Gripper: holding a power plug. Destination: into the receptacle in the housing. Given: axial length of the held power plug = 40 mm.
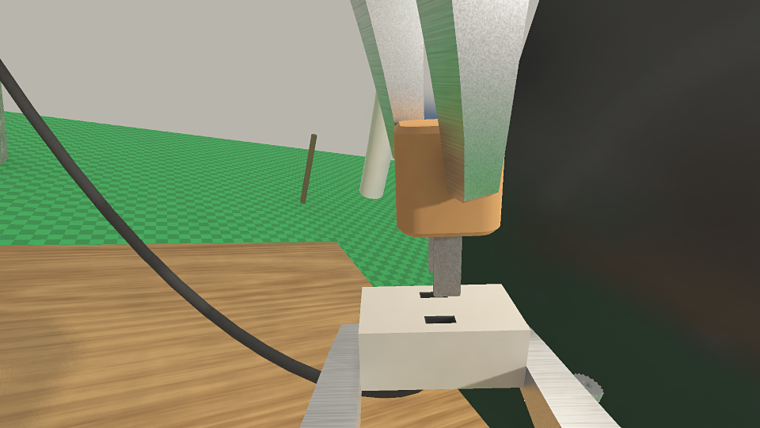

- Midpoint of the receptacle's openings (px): (436, 306)
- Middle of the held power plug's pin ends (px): (443, 282)
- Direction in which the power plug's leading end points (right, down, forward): [0.04, 0.95, 0.30]
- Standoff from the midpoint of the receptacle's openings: 11.3 mm
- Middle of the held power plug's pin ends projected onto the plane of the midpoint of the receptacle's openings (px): (441, 320)
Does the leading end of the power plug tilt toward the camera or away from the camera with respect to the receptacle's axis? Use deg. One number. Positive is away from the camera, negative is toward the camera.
0
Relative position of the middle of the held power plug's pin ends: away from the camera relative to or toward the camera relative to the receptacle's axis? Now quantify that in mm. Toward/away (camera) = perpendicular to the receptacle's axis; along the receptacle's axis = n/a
6.7 mm toward
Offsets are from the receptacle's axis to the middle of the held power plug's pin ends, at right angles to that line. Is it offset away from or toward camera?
Toward
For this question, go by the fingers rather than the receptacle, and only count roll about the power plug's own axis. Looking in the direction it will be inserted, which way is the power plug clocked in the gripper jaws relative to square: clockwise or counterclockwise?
Clockwise
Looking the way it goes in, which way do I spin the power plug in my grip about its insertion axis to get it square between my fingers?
Counterclockwise
